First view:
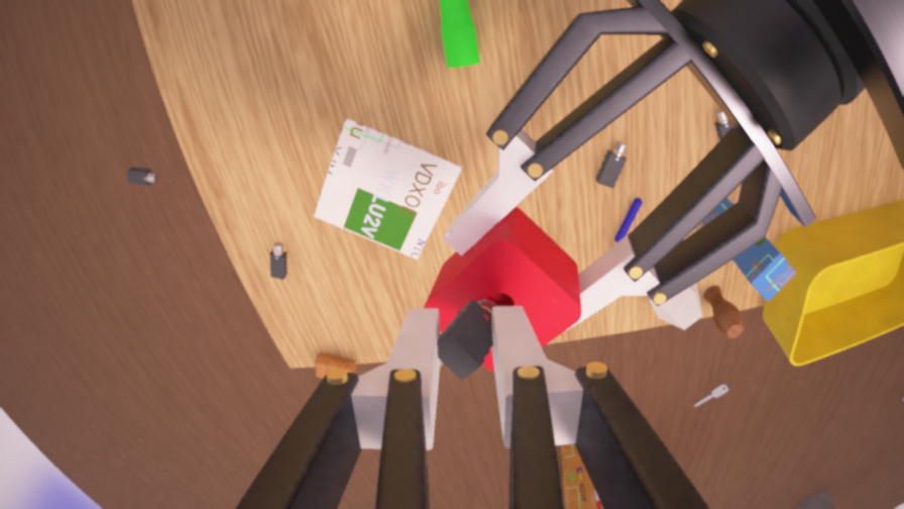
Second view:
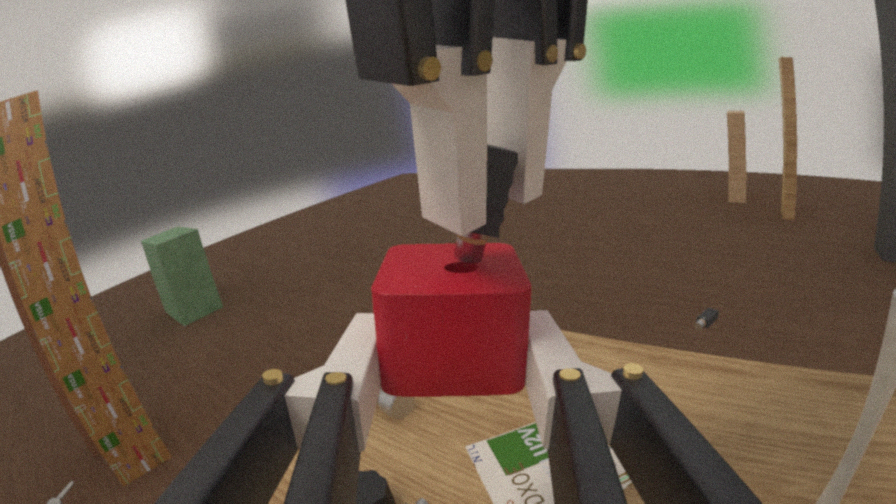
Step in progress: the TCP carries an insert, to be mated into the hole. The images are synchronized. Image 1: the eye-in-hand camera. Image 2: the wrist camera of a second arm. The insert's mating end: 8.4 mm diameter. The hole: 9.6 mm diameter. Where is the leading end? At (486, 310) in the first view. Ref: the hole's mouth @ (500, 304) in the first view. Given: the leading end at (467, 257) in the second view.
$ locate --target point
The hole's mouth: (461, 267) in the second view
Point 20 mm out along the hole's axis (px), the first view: (493, 342)
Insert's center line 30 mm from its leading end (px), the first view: (458, 353)
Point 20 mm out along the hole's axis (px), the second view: (460, 196)
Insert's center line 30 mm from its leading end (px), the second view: (491, 155)
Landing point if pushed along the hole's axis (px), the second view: (467, 262)
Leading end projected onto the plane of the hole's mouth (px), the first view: (487, 308)
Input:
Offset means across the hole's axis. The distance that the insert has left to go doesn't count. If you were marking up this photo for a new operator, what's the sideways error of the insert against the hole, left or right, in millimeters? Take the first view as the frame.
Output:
Left, 4.1 mm
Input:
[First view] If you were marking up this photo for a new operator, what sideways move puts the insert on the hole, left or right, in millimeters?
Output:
Right, 4.1 mm
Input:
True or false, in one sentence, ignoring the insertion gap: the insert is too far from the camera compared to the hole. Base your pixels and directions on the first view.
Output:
True, it is too far from the camera.
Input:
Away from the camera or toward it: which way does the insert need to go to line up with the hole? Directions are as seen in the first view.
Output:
toward
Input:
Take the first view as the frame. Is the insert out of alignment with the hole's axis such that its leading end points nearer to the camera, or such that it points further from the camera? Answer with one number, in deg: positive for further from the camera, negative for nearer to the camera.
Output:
9
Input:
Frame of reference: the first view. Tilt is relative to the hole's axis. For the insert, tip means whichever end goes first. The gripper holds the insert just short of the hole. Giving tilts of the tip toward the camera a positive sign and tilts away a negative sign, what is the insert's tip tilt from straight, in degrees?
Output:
-9°
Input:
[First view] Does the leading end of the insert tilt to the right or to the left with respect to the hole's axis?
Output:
Right
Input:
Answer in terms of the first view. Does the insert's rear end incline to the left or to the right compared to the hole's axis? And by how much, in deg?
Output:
Left, 9°
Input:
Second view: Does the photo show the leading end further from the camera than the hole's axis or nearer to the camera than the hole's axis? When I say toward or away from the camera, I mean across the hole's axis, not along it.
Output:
Further
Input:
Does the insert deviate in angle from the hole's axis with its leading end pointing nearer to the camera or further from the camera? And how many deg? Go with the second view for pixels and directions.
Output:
Further, 2°
